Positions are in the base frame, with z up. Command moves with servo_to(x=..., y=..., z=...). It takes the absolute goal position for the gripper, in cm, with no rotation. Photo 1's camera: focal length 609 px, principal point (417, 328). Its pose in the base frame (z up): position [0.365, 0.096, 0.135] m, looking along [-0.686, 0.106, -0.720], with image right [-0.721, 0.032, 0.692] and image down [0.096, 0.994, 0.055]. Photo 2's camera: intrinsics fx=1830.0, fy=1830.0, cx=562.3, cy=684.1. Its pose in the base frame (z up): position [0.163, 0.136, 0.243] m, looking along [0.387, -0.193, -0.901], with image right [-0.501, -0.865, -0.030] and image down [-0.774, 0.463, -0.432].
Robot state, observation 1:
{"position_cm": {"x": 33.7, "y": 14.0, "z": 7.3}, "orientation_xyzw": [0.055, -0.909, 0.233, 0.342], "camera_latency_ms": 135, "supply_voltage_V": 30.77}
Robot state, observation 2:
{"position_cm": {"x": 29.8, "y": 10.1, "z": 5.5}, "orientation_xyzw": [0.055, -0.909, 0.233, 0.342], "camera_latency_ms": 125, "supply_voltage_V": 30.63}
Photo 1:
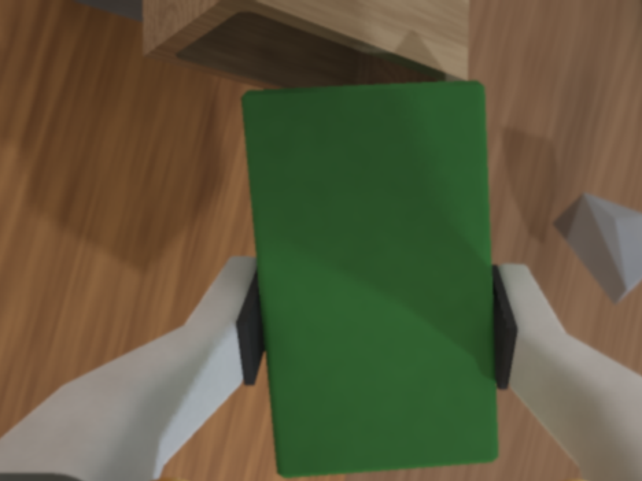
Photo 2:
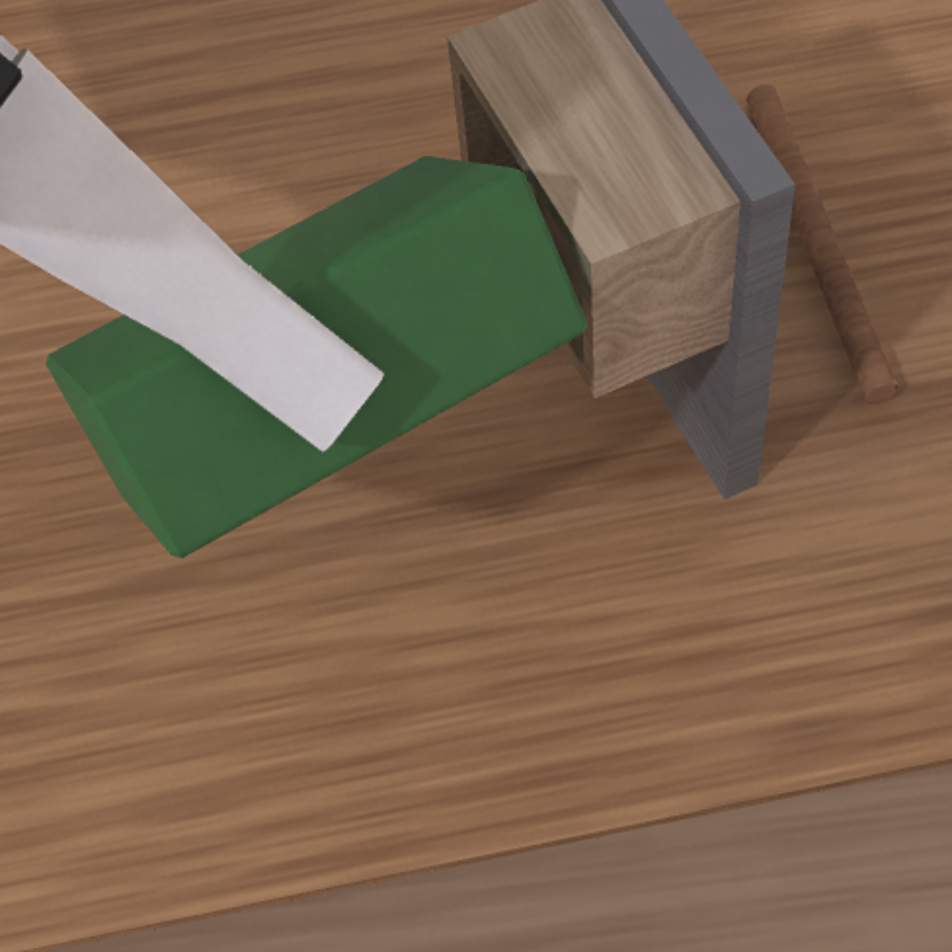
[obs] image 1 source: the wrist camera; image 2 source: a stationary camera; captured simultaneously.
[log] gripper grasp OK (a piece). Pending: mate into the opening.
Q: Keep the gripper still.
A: servo_to(x=29.8, y=10.1, z=5.5)
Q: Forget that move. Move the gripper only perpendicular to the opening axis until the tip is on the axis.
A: servo_to(x=30.4, y=10.1, z=4.9)
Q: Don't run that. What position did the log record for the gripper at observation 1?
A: {"x": 33.7, "y": 14.0, "z": 7.3}
